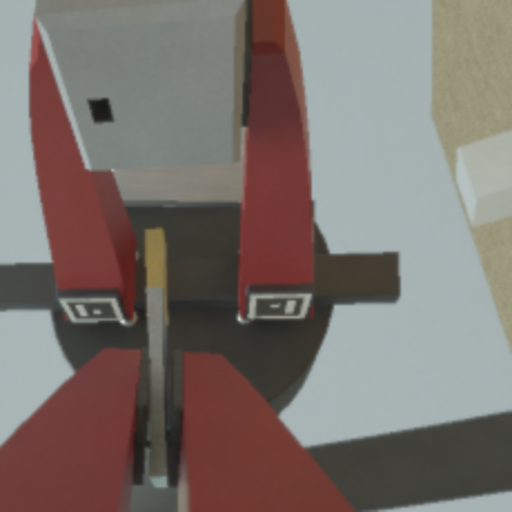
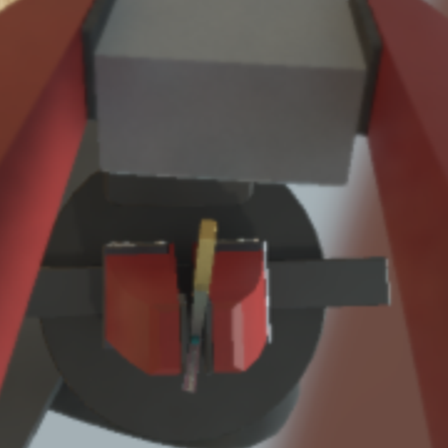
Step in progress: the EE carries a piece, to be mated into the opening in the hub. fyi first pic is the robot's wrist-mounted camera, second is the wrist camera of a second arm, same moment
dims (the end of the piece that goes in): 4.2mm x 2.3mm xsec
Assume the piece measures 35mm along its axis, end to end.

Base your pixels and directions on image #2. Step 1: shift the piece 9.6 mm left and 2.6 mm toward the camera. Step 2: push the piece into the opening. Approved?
No. That move goes the wrong way. Swing the piece's rear end 3° right, pivoting on its tip. Move the piece 9.6 mm right and 2.6 mm toward the camera. Then guide it straight in.

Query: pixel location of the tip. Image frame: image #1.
[155, 236]

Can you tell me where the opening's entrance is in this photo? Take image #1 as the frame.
[101, 111]

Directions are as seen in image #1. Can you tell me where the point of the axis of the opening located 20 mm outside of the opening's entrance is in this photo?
[94, 229]

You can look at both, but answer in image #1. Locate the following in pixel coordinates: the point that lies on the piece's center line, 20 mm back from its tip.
[158, 372]

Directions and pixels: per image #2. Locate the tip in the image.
[208, 229]

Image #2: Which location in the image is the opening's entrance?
[286, 114]

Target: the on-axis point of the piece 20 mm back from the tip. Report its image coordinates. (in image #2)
[197, 317]

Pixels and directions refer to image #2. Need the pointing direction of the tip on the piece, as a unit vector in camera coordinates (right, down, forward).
[0.08, -0.84, -0.53]

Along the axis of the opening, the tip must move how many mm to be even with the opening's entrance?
23.2 mm

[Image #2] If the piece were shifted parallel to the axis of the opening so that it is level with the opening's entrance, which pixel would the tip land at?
[214, 98]

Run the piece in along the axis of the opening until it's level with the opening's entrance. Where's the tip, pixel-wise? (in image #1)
[161, 92]
